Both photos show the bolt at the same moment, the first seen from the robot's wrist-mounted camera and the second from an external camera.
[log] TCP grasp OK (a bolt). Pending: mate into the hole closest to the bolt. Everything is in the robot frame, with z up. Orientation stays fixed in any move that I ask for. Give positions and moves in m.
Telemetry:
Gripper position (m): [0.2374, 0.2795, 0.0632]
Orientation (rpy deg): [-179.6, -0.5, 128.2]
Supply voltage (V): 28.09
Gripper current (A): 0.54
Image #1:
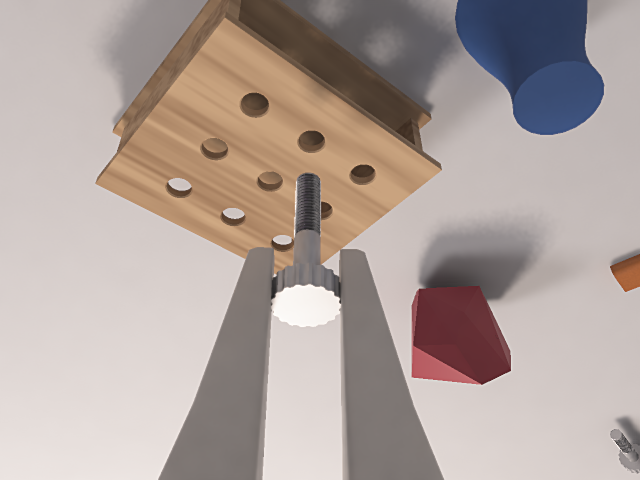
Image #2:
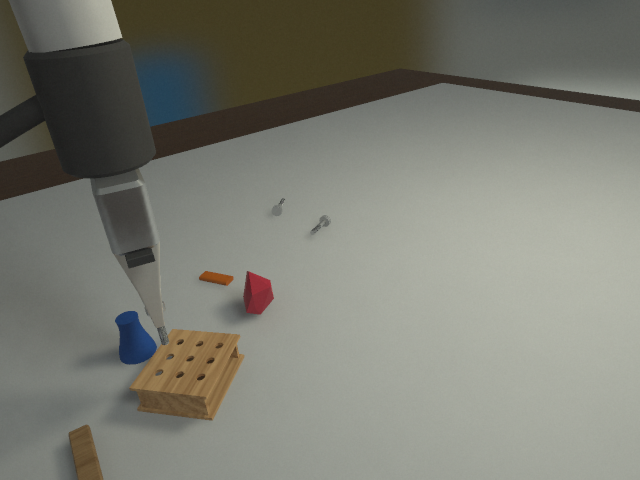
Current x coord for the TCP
0.2374 m
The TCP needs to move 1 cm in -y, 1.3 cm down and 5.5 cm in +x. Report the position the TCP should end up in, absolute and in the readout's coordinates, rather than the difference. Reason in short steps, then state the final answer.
Now at [0.2374, 0.2795, 0.0632]
Move by [0.0550, -0.0100, -0.0130]
x: 0.2374 + 0.0550 = 0.2924
y: 0.2795 - 0.0100 = 0.2695
z: 0.0632 - 0.0130 = 0.0502
Final answer: [0.2924, 0.2695, 0.0502]
